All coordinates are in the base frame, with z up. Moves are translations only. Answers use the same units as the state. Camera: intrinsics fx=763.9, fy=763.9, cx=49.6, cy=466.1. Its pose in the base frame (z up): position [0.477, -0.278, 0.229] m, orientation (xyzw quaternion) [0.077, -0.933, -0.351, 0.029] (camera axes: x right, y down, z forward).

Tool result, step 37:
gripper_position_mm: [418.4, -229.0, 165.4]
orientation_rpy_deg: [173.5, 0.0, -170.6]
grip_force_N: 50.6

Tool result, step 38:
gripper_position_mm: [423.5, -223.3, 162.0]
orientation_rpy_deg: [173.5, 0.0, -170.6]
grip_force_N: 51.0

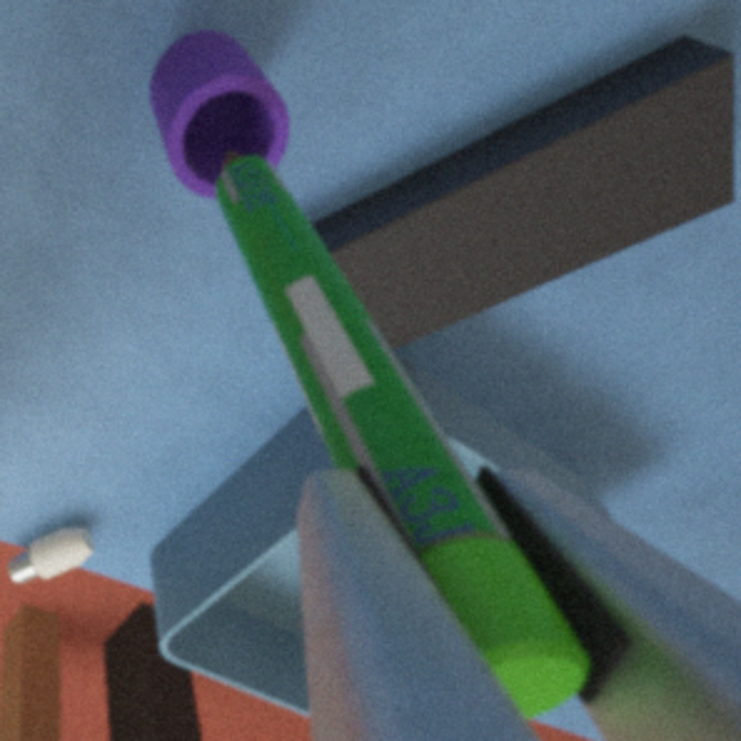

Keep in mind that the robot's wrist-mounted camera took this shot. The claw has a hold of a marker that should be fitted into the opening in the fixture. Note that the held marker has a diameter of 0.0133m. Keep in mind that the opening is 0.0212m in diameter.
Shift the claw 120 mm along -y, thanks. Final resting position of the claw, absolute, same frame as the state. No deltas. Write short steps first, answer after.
Now at [423.5, -223.3, 162.0]
Move by [0.0, -120.0, 0.0]
x: 423.5 + 0.0 = 423.5
y: -223.3 - 120.0 = -343.3
z: 162.0 + 0.0 = 162.0
Final answer: [423.5, -343.3, 162.0]

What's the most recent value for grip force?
51.0 N

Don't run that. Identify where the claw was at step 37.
[418.4, -229.0, 165.4]

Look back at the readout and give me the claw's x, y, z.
[423.5, -223.3, 162.0]
